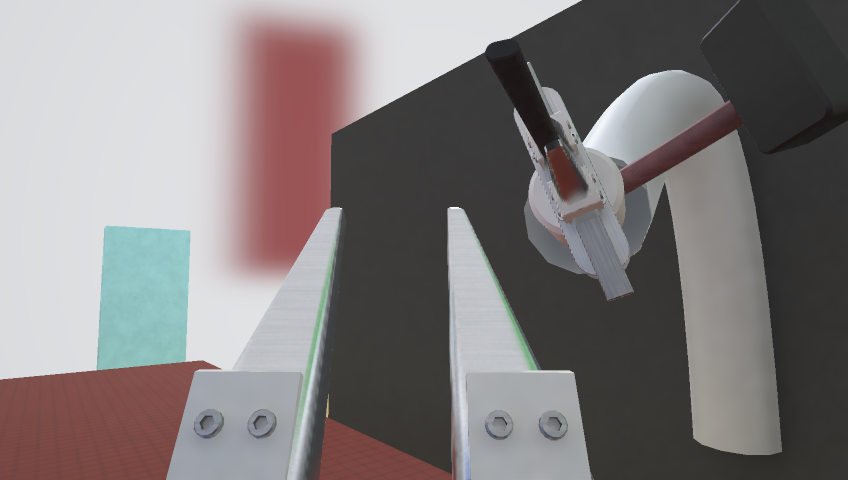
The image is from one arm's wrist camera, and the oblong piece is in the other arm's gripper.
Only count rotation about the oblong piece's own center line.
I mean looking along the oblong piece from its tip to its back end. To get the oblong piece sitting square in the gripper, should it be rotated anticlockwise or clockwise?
anticlockwise
